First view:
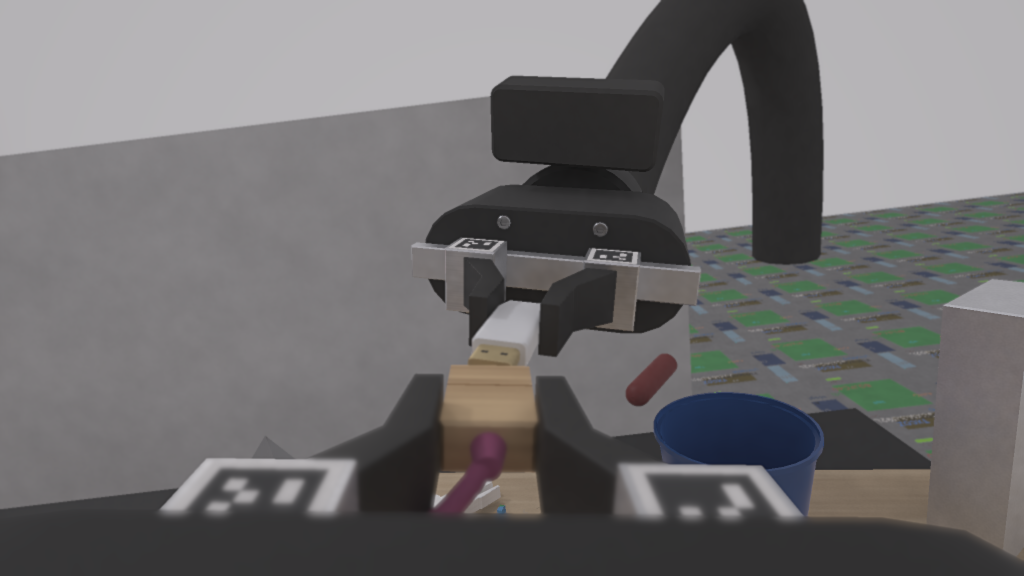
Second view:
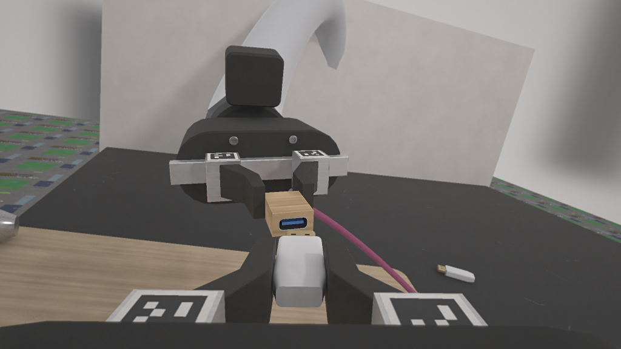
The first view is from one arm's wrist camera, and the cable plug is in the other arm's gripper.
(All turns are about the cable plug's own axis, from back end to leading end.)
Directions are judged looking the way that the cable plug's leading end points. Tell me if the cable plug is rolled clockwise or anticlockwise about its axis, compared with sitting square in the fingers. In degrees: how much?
0.0°
